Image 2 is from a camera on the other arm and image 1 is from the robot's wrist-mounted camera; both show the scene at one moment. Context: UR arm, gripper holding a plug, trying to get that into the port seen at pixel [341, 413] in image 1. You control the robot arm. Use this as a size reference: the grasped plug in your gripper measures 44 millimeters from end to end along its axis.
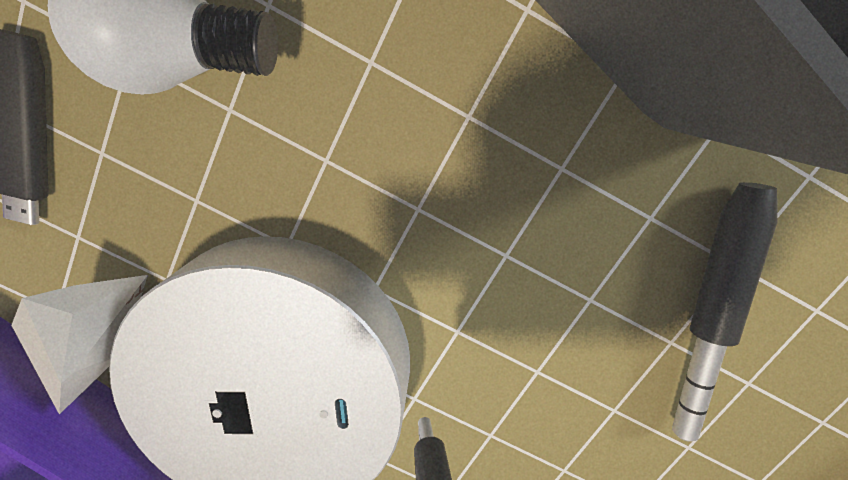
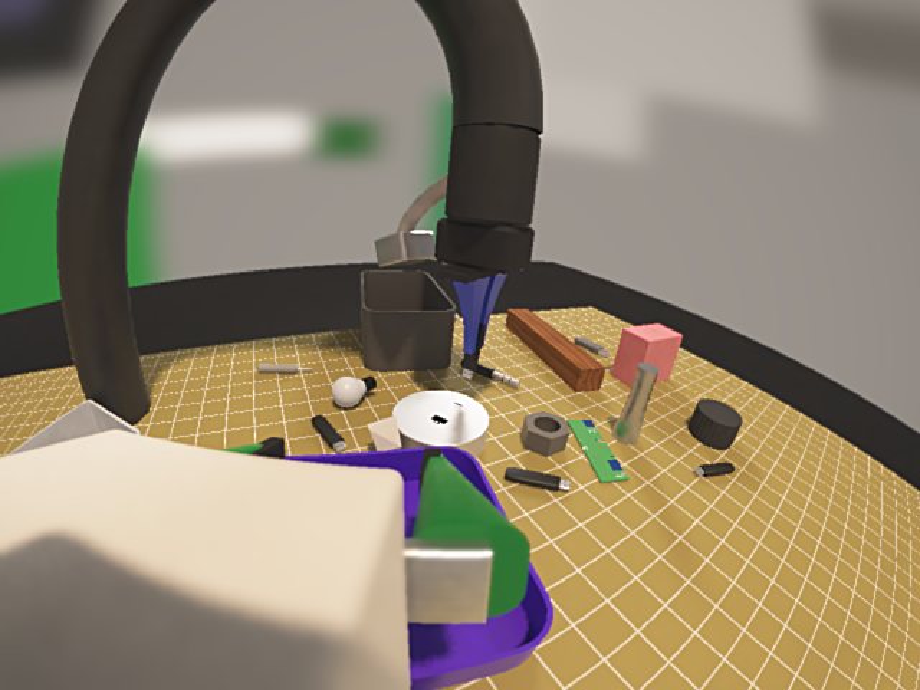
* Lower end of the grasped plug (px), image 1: (424, 432)
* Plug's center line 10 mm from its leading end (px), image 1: (431, 473)
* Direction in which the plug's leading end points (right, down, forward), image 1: [-0.13, -0.36, 0.93]
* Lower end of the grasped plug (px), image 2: (466, 377)
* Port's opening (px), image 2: (458, 404)
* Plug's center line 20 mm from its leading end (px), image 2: (472, 353)
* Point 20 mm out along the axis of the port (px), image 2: (461, 381)
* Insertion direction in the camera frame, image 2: [-0.08, 0.91, 0.40]
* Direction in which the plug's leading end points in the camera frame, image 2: [-0.21, 0.94, 0.26]
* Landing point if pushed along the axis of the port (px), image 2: (465, 391)
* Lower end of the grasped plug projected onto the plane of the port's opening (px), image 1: (428, 392)
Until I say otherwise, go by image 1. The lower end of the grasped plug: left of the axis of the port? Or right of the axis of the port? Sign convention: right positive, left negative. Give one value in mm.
18
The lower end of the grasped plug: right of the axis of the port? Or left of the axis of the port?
Right
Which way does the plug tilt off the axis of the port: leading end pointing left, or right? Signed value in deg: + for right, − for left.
-11.0
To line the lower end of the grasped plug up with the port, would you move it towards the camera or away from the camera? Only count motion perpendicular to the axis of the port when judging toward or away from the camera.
Away
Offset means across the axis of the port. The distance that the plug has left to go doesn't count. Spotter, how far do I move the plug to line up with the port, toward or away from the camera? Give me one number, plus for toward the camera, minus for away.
-11 mm
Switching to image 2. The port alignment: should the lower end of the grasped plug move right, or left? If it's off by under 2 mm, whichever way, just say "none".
Left
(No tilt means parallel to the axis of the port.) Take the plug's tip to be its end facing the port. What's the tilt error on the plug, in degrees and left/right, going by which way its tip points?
7.0° left
